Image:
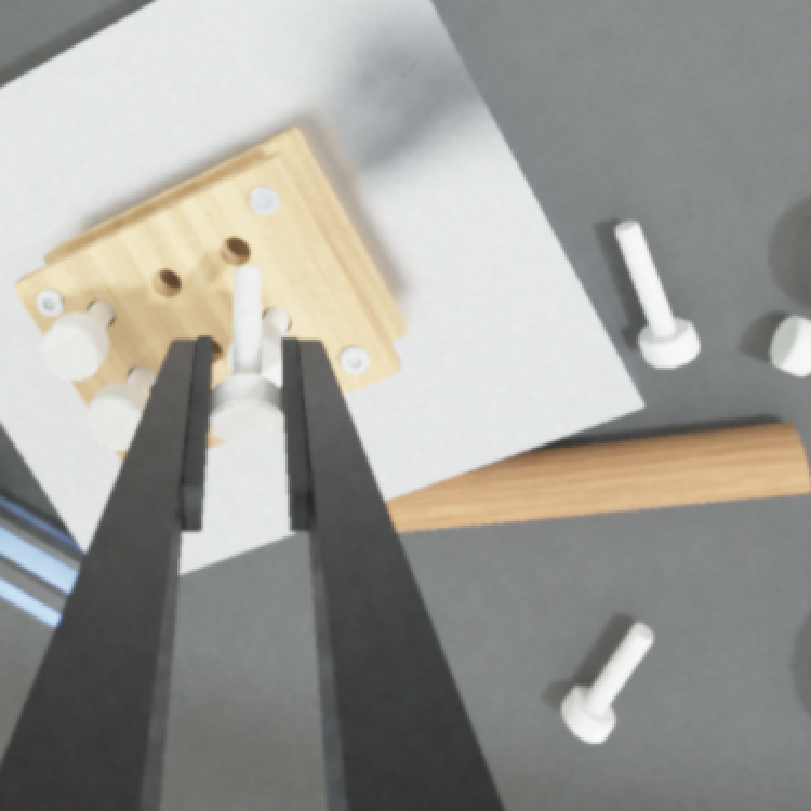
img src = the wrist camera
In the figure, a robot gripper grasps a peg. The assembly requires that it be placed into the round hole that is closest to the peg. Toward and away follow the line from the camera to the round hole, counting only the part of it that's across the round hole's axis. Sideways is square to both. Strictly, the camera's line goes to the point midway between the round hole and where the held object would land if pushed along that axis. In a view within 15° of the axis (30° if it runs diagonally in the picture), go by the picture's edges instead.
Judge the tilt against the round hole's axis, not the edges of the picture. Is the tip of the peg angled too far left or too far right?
Too far left

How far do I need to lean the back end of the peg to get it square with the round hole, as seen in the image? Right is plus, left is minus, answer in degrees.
-20.4°

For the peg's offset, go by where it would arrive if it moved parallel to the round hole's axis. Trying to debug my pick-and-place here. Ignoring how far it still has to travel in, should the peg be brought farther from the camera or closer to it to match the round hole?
Farther

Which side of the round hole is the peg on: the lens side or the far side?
the lens side

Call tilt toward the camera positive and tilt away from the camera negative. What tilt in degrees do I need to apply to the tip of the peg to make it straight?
-14.8°

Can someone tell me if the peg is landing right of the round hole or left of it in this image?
It's landing right of it.
